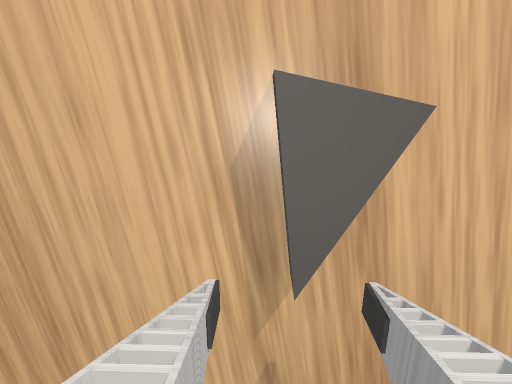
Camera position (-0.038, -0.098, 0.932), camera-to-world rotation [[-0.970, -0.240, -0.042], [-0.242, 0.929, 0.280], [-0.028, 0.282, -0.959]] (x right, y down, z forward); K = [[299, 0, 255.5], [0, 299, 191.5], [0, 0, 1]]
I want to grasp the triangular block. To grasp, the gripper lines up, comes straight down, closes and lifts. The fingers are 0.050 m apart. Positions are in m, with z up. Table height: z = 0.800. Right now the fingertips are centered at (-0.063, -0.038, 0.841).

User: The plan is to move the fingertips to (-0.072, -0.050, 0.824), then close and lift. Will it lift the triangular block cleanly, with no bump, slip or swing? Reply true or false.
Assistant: false
